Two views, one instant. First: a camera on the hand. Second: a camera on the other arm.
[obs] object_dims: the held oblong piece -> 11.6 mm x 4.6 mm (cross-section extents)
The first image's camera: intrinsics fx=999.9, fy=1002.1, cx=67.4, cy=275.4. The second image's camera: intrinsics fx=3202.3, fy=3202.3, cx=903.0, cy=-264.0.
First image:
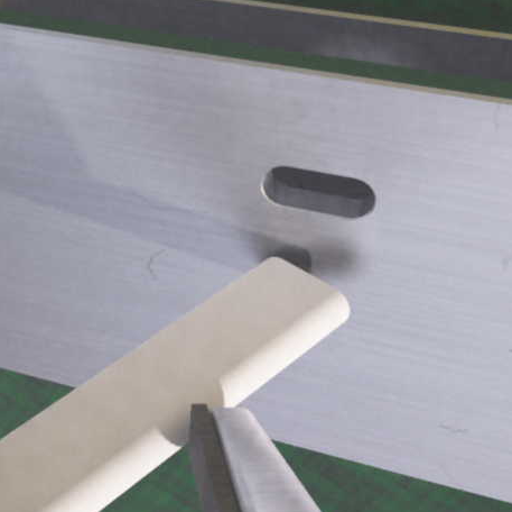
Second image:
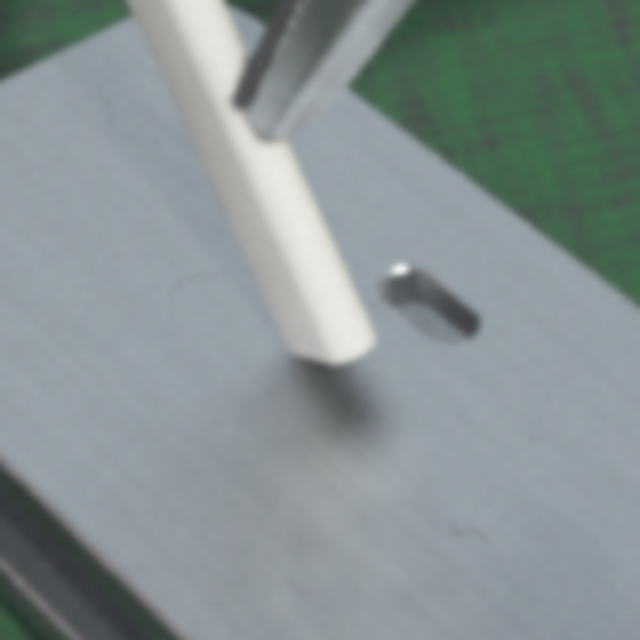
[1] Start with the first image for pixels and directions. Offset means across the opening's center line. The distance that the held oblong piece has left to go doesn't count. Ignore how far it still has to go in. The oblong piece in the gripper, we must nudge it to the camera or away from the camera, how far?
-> To the camera, 10.5 mm.

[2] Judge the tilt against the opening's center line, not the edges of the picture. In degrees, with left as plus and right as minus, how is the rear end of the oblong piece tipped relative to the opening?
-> +25°

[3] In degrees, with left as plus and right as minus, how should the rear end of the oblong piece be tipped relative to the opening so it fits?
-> -25°

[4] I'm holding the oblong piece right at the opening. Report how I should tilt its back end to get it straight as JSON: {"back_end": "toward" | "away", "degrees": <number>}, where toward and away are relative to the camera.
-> {"back_end": "toward", "degrees": 8}

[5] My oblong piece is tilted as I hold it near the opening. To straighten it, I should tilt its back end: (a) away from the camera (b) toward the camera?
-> b

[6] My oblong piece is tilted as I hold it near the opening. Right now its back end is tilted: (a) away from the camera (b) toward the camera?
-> a
